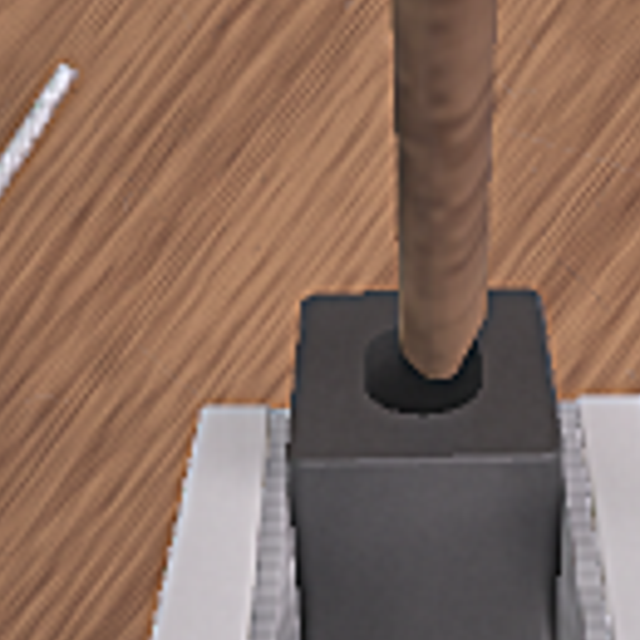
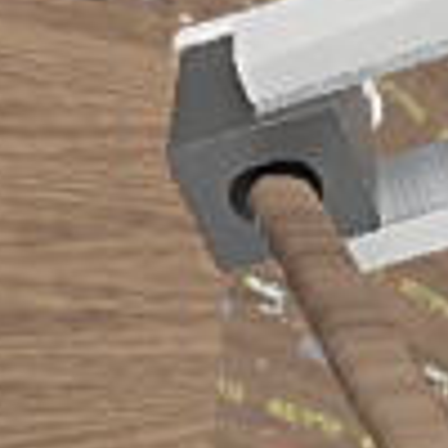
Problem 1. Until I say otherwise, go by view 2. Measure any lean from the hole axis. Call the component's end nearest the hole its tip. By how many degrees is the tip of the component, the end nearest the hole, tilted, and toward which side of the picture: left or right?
14° to the left
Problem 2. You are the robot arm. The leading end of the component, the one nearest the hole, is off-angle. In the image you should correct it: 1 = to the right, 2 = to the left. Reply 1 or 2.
1
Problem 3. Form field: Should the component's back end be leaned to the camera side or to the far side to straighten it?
The back end should be leaned 6° to the far side.
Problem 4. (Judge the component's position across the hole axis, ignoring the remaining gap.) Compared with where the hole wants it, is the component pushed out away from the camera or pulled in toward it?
Pulled in
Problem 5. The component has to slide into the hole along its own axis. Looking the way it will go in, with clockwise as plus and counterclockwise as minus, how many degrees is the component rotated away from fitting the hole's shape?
+23°
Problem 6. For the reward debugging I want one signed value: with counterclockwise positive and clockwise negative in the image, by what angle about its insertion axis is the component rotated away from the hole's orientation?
-23°
